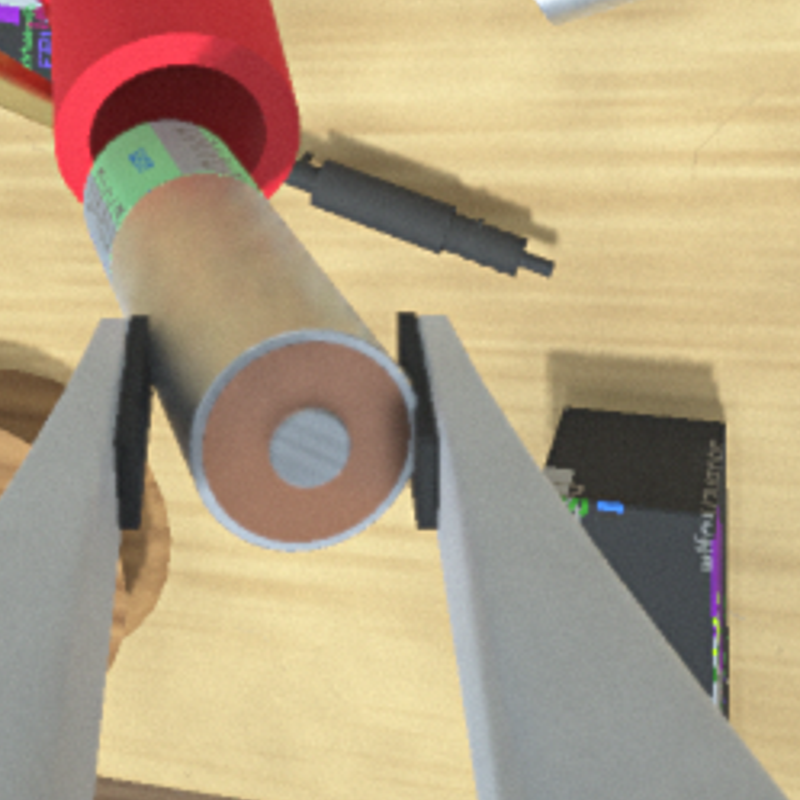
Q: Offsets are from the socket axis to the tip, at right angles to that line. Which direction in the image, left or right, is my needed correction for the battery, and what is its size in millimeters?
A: Right, 3 mm
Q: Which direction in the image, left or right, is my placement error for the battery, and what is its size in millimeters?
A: Left, 3 mm
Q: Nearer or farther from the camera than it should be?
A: farther
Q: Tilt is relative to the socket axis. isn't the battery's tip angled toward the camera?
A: no
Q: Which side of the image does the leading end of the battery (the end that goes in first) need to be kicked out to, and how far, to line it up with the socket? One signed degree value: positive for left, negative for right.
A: -8°
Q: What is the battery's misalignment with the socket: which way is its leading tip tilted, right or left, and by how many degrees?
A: Left, 8 degrees
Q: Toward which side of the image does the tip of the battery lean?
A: Left
